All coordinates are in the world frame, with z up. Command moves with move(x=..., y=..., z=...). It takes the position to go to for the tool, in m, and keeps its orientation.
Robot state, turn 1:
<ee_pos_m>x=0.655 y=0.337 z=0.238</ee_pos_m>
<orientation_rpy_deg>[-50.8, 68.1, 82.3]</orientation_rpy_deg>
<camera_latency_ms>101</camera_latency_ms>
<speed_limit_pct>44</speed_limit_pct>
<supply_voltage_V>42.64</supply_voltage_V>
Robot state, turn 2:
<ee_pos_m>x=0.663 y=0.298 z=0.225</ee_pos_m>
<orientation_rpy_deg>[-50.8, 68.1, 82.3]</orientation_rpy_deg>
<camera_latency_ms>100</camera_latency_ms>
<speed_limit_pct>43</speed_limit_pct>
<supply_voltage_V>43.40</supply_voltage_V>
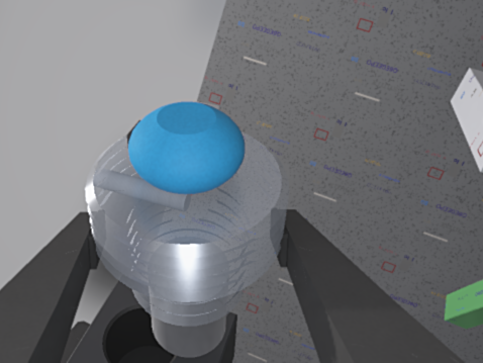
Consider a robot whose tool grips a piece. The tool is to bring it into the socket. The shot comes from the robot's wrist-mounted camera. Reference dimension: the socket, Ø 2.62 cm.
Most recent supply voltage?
43.40 V
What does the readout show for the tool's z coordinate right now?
0.225 m
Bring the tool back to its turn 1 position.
move(x=0.655, y=0.337, z=0.238)
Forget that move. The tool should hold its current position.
move(x=0.663, y=0.298, z=0.225)
